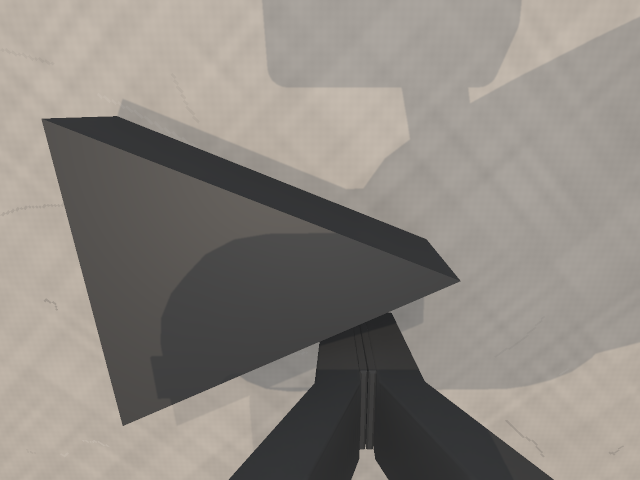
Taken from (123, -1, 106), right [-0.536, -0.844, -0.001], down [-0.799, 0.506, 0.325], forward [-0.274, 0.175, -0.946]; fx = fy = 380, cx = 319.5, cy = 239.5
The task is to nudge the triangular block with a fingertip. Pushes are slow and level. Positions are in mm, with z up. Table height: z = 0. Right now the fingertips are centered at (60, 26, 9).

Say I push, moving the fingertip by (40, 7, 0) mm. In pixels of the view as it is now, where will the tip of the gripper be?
(259, 253)

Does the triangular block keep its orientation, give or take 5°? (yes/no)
no

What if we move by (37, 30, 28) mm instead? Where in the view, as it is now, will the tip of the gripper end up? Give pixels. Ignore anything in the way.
(162, 363)
